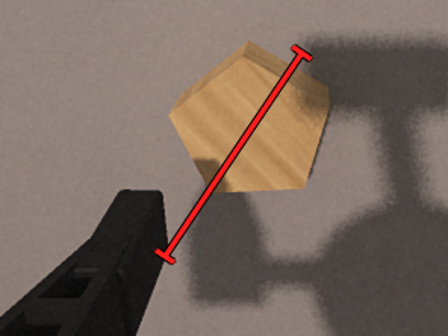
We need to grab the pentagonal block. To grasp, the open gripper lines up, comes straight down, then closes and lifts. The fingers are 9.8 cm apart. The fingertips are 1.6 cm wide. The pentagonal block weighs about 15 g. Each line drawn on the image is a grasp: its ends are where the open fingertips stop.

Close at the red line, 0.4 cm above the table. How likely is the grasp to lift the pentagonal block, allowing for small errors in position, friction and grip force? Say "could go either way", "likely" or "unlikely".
likely
